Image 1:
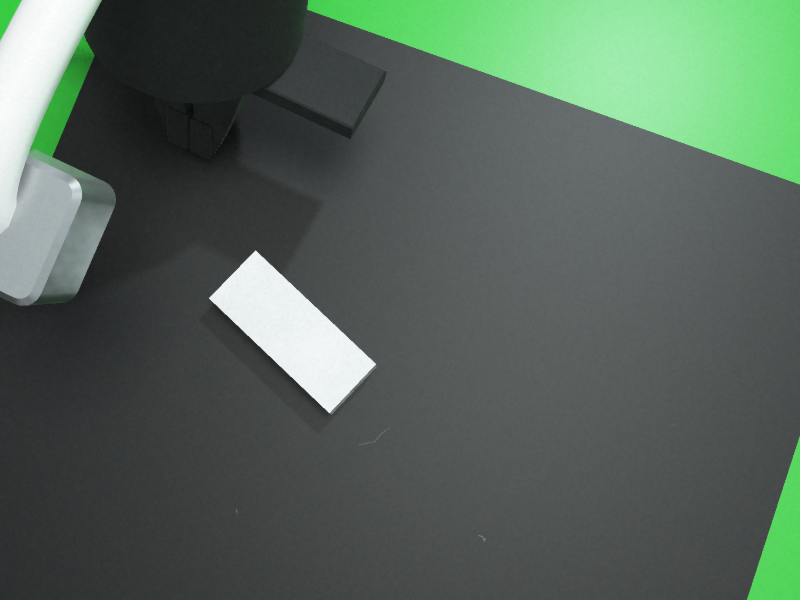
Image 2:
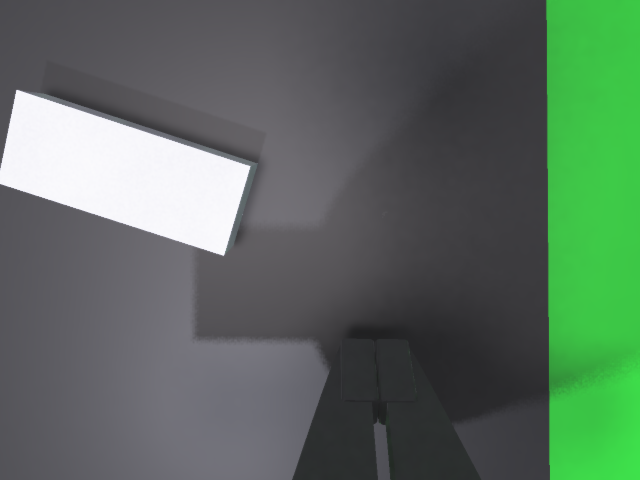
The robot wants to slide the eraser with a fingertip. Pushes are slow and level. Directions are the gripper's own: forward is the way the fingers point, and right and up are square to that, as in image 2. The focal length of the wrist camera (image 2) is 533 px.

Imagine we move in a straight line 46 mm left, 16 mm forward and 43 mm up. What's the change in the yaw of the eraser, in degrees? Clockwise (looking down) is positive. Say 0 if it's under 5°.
-12
